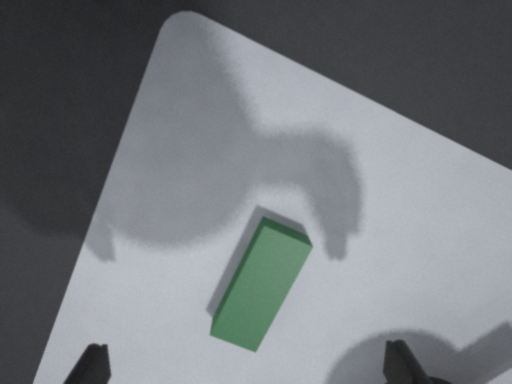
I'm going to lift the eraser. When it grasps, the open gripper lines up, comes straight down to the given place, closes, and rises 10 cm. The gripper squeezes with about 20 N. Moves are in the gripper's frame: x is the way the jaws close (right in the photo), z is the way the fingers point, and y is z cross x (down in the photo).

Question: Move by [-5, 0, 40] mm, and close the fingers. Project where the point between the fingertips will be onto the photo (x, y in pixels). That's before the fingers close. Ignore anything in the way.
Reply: [237, 292]

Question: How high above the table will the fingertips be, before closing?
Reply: 5 mm

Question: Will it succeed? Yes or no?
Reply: Yes

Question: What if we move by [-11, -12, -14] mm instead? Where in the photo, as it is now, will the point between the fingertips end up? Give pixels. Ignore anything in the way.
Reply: [210, 358]

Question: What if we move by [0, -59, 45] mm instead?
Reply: [248, 159]

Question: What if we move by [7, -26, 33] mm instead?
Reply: [265, 245]
